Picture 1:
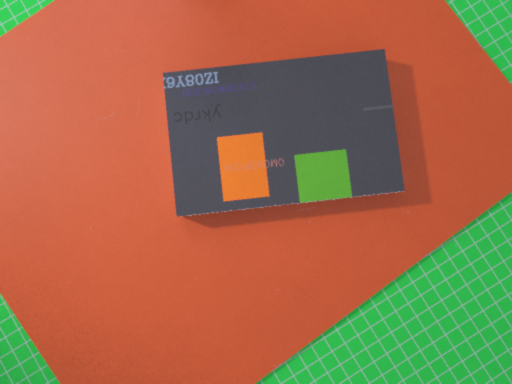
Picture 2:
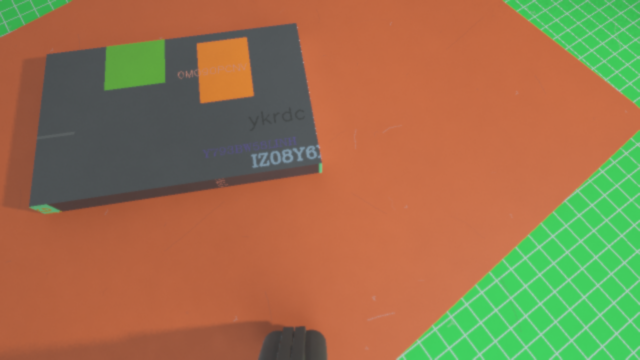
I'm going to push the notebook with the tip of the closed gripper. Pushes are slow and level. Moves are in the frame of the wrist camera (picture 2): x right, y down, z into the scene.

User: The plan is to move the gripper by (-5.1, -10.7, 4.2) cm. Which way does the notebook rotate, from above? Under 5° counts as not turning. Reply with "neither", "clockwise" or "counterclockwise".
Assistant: counterclockwise
